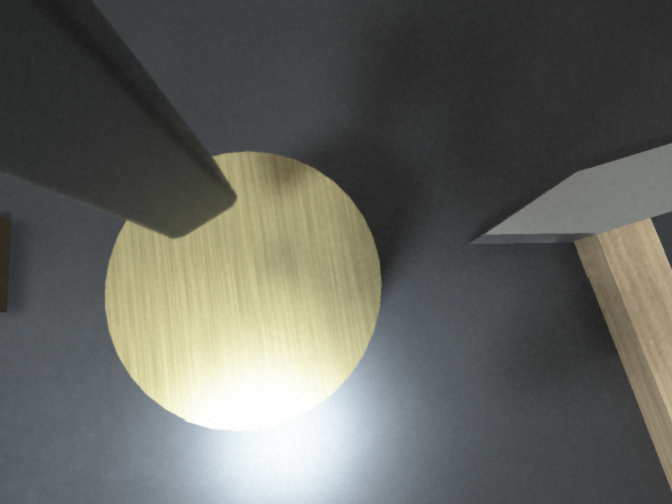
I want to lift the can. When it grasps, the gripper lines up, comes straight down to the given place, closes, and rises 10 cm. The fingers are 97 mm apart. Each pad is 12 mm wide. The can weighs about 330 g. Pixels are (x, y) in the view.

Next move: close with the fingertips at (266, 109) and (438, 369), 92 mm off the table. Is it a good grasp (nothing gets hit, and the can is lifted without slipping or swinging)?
No
